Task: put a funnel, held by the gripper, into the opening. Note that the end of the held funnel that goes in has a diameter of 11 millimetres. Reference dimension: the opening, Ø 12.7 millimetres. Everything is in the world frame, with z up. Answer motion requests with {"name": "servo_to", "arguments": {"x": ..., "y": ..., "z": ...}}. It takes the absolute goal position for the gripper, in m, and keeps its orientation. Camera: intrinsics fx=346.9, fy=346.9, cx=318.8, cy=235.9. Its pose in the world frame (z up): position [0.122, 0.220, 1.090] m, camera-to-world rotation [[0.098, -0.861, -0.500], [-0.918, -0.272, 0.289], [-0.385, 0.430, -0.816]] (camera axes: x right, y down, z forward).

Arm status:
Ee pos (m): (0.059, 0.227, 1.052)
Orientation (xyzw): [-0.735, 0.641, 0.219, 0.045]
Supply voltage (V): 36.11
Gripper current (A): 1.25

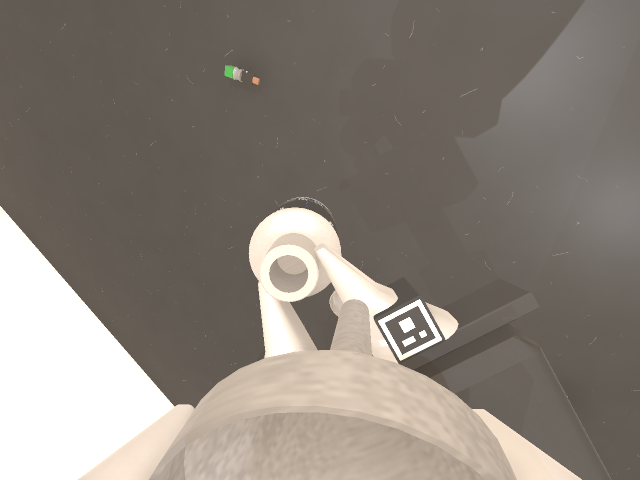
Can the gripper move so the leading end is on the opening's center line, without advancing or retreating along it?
{"name": "servo_to", "arguments": {"x": 0.066, "y": 0.248, "z": 1.057}}
